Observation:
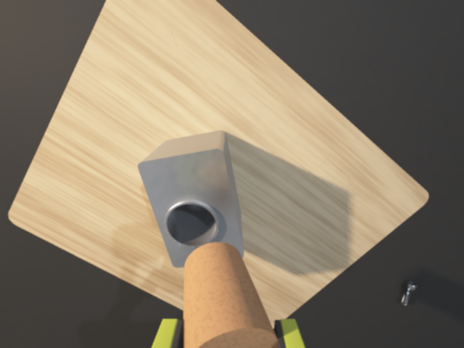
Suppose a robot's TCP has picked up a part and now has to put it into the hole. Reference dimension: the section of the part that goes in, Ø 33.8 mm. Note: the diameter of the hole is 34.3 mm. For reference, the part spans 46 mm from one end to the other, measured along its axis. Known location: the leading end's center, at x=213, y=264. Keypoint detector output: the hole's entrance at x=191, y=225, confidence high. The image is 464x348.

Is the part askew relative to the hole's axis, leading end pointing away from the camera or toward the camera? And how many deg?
0°
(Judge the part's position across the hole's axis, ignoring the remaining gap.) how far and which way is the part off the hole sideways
18 mm right
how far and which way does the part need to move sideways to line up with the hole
18 mm left
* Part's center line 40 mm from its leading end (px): x=229, y=343
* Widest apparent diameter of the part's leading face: 58 px
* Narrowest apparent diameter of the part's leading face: 42 px
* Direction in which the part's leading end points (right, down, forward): [-0.23, -0.41, 0.88]
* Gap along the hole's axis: 37 mm
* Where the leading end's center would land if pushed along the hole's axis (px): x=217, y=225
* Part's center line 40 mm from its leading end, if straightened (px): x=205, y=342
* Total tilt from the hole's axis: 13°
